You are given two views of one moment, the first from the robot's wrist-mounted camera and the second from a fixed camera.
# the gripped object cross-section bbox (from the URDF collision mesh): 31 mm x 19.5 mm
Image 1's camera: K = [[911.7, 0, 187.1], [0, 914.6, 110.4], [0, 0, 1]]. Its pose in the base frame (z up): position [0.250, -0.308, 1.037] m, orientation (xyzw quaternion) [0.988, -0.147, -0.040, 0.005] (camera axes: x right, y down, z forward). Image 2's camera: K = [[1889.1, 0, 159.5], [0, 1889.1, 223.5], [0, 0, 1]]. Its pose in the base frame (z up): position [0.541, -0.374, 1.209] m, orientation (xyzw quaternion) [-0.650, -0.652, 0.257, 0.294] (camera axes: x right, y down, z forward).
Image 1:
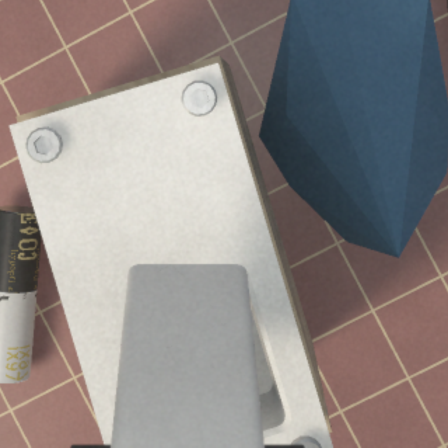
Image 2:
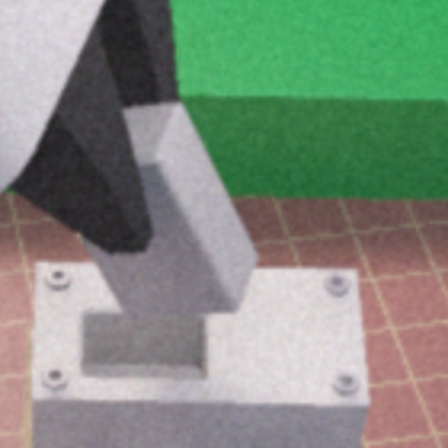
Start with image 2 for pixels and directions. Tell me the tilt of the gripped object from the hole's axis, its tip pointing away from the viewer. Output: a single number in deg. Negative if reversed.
-7

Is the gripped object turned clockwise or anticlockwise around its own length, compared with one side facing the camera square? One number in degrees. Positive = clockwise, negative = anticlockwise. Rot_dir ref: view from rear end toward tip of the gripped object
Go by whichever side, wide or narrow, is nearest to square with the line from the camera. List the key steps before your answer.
Across its tip, its midline runs from (140, 292) to (246, 285)
Square to the camera, that would run from (140, 317) to (245, 261)
So it's rolled about 36° clockwise
So: 36

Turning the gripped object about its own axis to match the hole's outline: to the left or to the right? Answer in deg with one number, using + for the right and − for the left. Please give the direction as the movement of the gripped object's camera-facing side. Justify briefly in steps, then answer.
Across its tip, its midline runs from (140, 292) to (246, 285)
Matched to the hole, that would run from (137, 304) to (248, 273)
So it's rolled about 16° to the left
So: 16

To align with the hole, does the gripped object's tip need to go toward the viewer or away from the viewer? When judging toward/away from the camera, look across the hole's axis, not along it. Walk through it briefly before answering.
Image 2: tip at (192, 289), hole at (144, 344)
Image 1: tip at (187, 335), hole at (216, 361)
Let g be the gap along the axis, d the offset away from image 2's camera, and s the offset to the right in image 2
s ≈ 10.4 mm
In image 2 it looks 14.0 mm out along the axis: 0.59 g + 0.8 d - 0.02 s = 14.0
In image 1 it looks -3.9 mm across the axis (right is positive): -1.0 d - 0.01 s = -3.9
Solving: g = 18.9 mm, d = 3.8 mm
So: toward
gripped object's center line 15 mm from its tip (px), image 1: (187, 398)
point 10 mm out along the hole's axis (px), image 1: (218, 376)
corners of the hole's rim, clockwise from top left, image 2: (81, 310), (206, 313), (208, 378), (80, 375)
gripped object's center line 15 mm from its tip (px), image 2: (169, 246)
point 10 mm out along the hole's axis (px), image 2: (146, 319)
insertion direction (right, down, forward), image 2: [-0.05, 0.64, 0.76]
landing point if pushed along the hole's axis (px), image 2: (187, 335)
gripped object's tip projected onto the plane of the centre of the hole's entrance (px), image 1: (185, 311)
